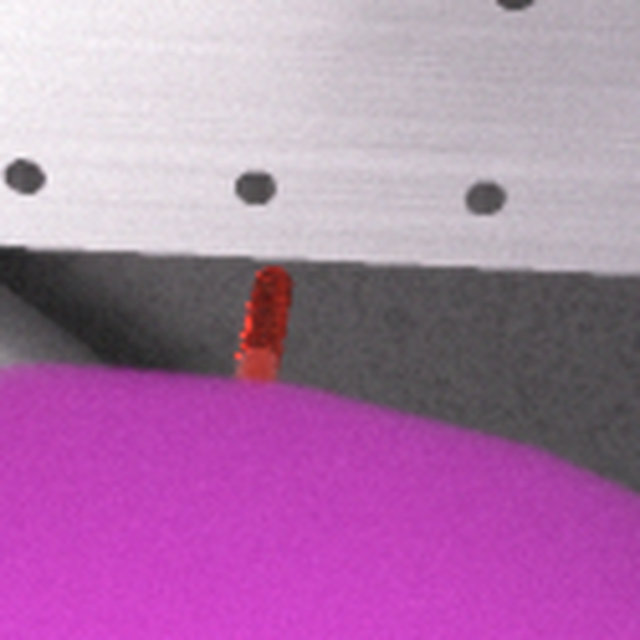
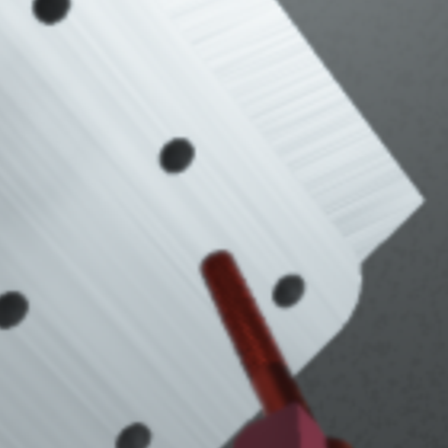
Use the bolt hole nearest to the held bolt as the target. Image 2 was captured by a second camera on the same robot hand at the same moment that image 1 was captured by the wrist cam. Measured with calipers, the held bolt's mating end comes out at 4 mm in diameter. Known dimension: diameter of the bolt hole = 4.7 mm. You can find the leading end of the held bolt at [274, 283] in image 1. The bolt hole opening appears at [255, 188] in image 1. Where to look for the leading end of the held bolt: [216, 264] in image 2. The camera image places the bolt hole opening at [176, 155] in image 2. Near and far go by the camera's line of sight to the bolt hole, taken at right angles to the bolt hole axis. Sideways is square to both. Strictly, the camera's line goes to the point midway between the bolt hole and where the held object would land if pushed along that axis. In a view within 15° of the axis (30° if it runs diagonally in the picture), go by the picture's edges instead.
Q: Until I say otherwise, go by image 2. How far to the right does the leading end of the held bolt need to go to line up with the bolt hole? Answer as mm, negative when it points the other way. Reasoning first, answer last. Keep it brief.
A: Tip at [216, 264], bolt hole at [176, 155]
Gap along the axis ≈ 23.1 mm
Pushed straight in, it lands at [137, 170]
Its miss has a component of 39.4 px to the left
Scale that way ≈ 8.72 px/mm
Offset = 39.4 / 8.72 = 4.5 mm
So: 4.5
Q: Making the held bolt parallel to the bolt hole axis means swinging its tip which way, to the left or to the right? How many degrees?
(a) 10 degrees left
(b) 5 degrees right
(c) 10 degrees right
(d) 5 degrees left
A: a
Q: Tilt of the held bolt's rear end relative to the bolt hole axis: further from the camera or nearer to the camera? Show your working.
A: Tip at [216, 264]
10 mm back along its center line: [248, 330]
If it were straight, that would be at [258, 313]
The difference has a component of 6.1 px further from the camera
At about 8.39 px/mm, that's 6.1 / 8.39 = 0.7 mm
Its rear end leans asin(0.7 / 10) = 4° that way, so its tip points nearer to the camera
So: Further
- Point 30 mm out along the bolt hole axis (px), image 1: [249, 361]
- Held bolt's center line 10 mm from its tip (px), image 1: [265, 330]
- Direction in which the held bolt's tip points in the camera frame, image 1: [0.07, -0.52, 0.85]
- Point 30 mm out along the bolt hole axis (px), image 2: [290, 278]
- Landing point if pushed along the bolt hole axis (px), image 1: [277, 154]
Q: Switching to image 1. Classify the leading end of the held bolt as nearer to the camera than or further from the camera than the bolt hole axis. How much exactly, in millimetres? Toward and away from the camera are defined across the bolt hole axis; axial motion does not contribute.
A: 4.5 mm nearer
